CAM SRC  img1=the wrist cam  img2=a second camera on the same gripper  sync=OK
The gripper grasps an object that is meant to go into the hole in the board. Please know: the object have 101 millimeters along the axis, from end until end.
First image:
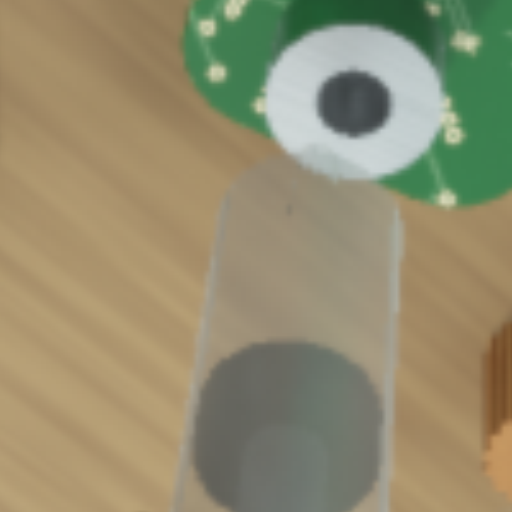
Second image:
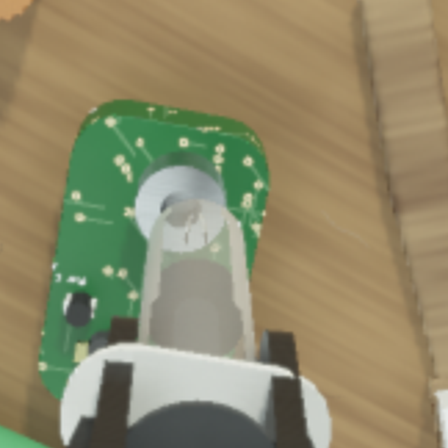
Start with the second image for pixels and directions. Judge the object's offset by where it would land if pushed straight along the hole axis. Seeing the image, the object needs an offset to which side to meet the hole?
The left
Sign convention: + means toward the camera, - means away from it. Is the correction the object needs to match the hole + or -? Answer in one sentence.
The correction is -.
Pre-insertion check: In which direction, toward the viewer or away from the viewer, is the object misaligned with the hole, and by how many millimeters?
Toward the viewer, 1.1 mm
